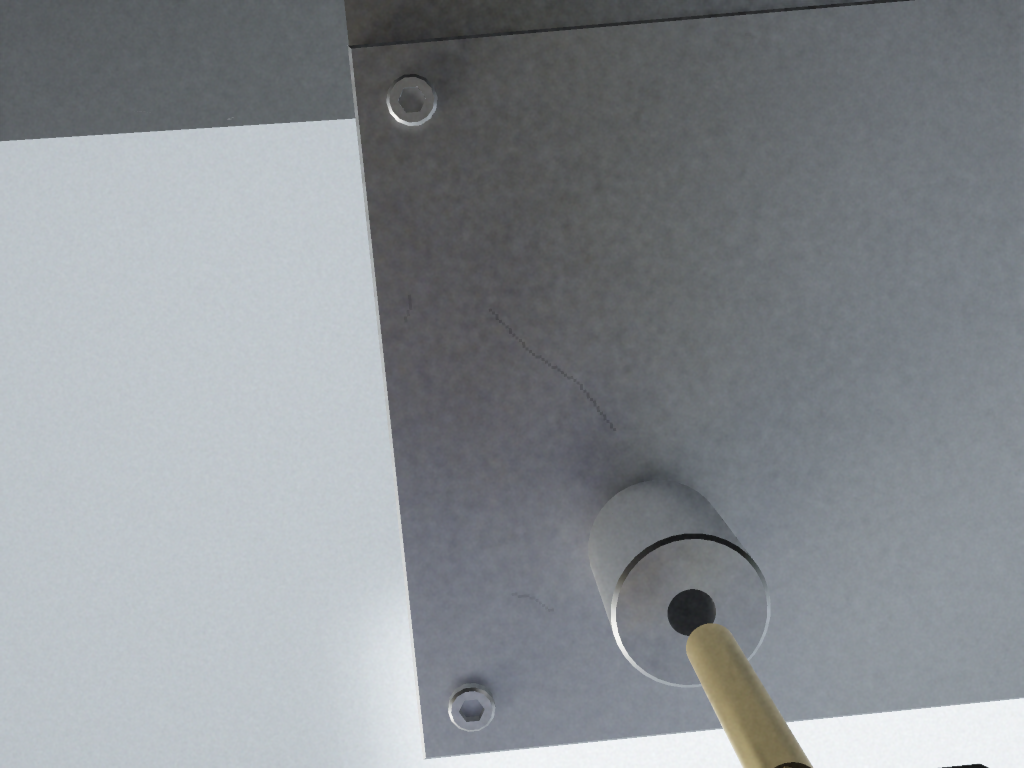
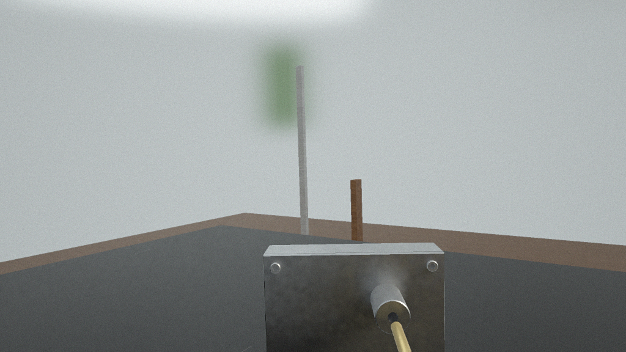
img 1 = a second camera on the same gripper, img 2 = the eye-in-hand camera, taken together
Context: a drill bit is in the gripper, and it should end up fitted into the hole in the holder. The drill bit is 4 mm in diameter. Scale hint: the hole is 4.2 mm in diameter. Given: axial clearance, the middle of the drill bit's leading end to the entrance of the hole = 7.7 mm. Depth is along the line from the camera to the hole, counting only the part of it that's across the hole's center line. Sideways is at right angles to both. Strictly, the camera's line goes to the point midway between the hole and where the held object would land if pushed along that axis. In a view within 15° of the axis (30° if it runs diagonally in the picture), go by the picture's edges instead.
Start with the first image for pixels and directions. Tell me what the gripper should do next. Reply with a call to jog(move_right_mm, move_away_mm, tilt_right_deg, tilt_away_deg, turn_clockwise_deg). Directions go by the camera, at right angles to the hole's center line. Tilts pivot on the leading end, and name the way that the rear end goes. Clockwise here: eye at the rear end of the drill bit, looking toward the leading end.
jog(-0.1, 0.0, 0, 0, 0)
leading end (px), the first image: (709, 645)
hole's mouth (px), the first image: (691, 612)
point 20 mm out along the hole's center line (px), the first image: (742, 708)
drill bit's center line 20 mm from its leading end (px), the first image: (771, 756)
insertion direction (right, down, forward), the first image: [-0.04, -0.17, 0.99]
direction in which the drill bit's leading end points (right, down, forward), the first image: [-0.05, -0.16, 0.99]
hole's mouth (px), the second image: (392, 317)
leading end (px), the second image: (396, 326)
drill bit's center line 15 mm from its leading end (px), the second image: (403, 346)
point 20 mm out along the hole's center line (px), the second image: (402, 342)
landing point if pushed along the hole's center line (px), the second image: (392, 317)
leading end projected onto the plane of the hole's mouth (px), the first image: (692, 612)

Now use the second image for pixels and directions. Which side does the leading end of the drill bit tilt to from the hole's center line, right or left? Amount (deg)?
0°
